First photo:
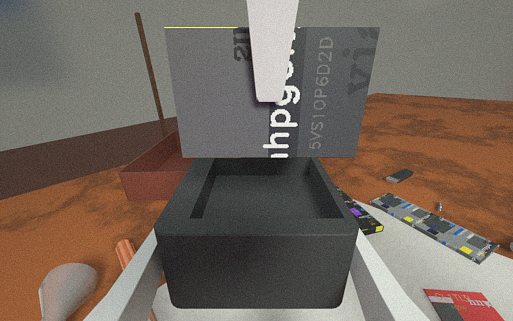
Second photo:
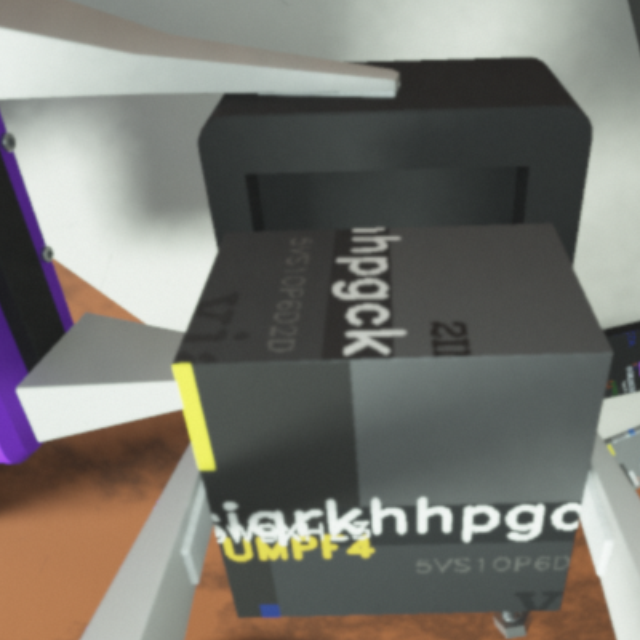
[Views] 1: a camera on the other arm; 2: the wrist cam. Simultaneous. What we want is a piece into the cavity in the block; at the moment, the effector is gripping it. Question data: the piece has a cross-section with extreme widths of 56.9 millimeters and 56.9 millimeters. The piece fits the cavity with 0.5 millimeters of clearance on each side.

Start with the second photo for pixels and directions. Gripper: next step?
It's lined up and straight, so guide it straight in.
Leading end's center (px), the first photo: (265, 132)
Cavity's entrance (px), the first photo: (264, 180)
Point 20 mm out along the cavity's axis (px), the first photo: (265, 141)
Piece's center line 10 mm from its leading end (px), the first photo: (266, 109)
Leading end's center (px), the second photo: (391, 357)
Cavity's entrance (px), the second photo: (389, 290)
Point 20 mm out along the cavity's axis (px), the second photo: (391, 343)
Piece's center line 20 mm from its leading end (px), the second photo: (393, 427)
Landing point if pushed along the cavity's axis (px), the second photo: (389, 291)
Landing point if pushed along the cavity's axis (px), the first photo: (264, 180)
